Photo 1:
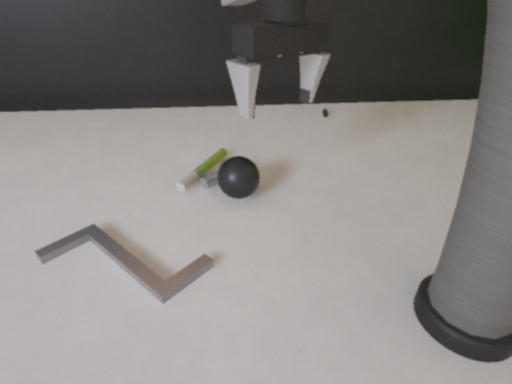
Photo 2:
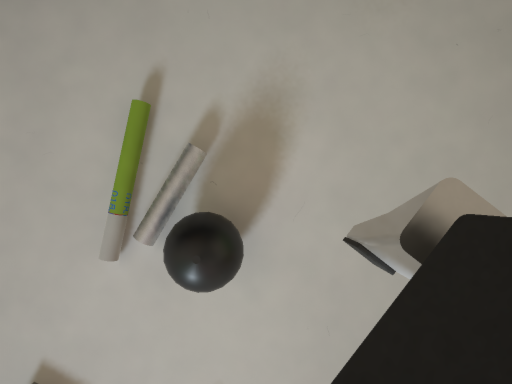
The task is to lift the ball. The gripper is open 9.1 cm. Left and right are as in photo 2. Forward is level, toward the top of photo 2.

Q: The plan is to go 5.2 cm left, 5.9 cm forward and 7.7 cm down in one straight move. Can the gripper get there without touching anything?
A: Yes.
